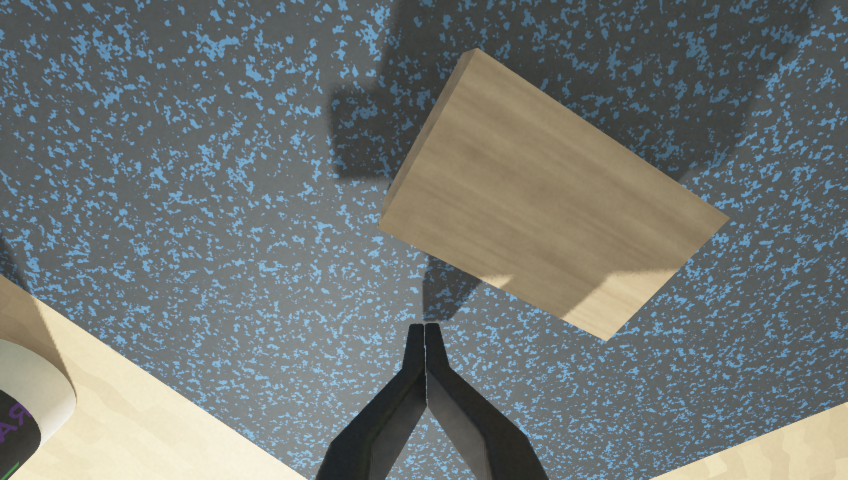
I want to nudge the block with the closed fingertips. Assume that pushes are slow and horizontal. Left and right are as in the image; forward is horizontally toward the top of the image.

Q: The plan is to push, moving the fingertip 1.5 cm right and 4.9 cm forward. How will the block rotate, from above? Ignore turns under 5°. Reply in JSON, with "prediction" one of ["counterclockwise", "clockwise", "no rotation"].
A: {"prediction": "clockwise"}

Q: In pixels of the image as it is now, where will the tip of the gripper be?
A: [479, 209]

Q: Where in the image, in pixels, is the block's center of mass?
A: [539, 206]
